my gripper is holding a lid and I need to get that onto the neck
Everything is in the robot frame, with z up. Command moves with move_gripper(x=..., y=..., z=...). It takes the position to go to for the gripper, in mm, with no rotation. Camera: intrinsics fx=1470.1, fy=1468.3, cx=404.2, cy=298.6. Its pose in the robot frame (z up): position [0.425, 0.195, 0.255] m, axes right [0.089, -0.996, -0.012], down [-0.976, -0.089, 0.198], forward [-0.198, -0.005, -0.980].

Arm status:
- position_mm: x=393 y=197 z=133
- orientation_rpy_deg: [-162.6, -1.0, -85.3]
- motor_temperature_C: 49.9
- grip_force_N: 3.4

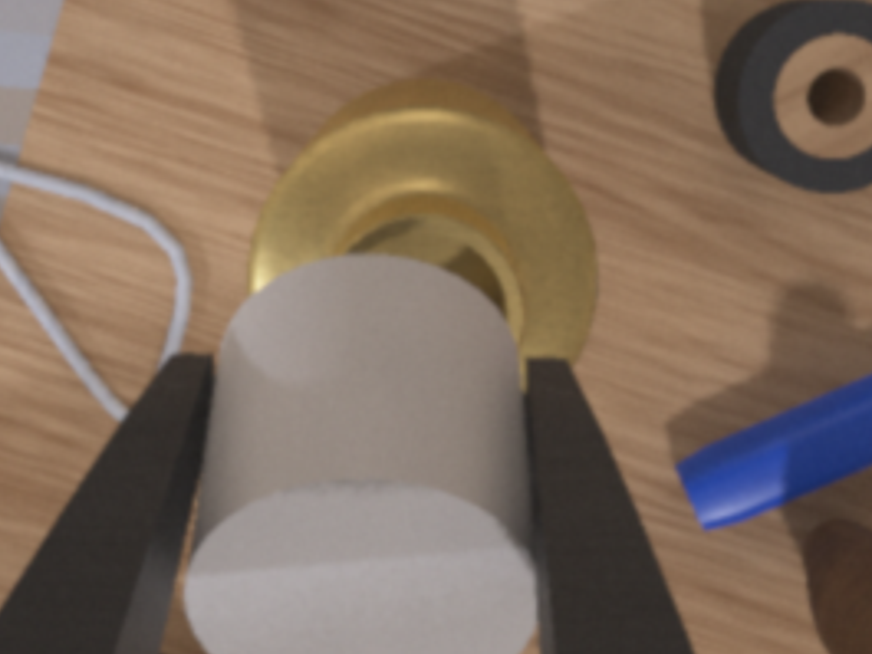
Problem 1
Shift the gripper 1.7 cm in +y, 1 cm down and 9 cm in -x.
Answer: move_gripper(x=303, y=214, z=123)
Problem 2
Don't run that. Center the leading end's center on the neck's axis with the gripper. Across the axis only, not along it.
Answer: move_gripper(x=392, y=192, z=133)
